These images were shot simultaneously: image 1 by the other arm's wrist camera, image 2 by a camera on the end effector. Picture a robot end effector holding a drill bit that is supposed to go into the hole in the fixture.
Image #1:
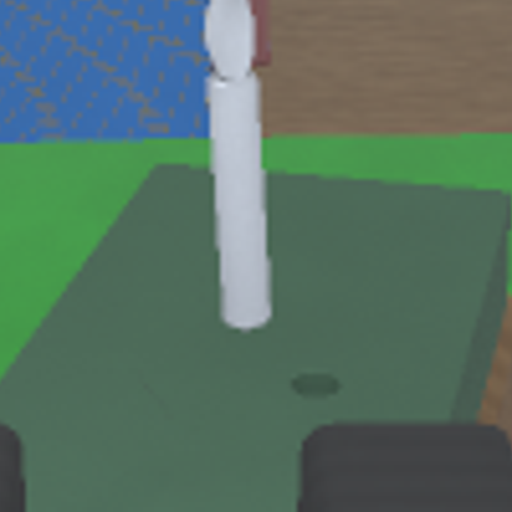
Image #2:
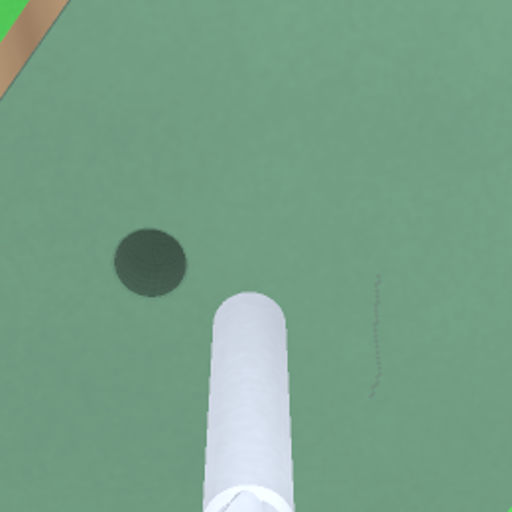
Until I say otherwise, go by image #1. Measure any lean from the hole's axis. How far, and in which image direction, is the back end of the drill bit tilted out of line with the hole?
2° to the left
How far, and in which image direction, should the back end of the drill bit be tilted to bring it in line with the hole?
2° to the right
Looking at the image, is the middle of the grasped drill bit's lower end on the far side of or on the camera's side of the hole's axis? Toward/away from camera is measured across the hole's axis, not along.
Camera's side
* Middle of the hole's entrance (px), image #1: [315, 383]
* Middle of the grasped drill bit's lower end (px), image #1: [247, 320]
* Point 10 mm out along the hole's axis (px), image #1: [315, 305]
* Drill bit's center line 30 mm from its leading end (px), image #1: [230, 60]
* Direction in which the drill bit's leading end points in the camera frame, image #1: [0.07, 0.88, 0.48]
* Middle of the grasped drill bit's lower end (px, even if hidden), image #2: [249, 323]
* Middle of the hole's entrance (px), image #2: [150, 264]
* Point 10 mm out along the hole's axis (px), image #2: [138, 314]
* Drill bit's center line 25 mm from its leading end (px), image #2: [248, 498]
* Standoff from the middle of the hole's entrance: 9.7 mm
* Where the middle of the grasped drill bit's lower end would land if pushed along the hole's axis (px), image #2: [253, 274]
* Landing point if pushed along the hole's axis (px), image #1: [249, 396]
